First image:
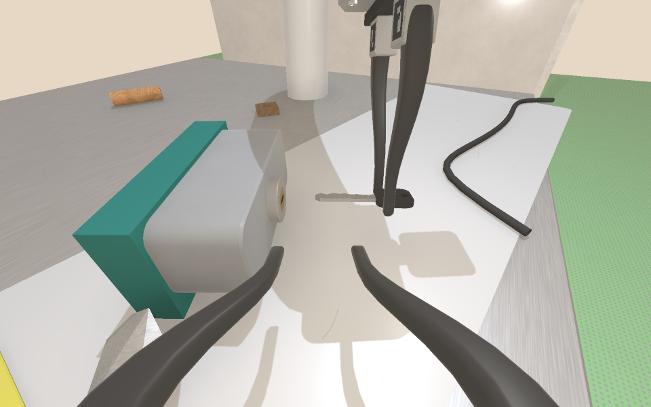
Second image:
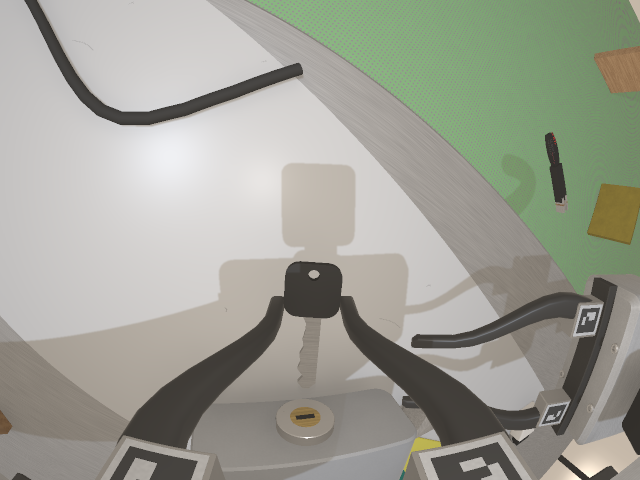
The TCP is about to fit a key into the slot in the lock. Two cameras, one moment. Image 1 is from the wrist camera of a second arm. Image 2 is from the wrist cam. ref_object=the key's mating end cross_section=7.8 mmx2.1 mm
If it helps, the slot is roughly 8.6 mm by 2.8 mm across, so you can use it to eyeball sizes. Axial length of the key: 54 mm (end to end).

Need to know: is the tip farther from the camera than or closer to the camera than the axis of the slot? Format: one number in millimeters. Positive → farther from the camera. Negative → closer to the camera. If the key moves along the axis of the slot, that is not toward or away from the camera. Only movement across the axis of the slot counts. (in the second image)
-1

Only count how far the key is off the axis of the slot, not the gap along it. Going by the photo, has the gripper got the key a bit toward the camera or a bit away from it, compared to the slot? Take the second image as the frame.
A bit toward the camera, 1 mm.

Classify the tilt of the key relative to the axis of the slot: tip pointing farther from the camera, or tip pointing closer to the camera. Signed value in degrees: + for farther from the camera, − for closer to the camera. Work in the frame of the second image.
0

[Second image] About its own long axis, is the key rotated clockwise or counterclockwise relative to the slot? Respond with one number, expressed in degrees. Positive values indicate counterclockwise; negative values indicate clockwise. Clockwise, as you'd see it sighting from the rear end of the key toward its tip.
-14
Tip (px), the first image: (315, 197)
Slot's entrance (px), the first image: (282, 199)
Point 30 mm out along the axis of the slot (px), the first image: (334, 199)
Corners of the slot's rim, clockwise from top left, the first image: (283, 192), (283, 196), (281, 205), (280, 201)
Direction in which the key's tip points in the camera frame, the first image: [-1.00, -0.01, 0.05]
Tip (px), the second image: (305, 387)
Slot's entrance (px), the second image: (305, 416)
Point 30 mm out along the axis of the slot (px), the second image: (308, 364)
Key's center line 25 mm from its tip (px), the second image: (309, 336)
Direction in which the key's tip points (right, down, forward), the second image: [-0.08, 0.98, 0.18]
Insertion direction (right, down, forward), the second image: [-0.06, 0.98, 0.18]
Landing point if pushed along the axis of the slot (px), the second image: (303, 418)
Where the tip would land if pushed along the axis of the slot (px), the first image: (282, 196)
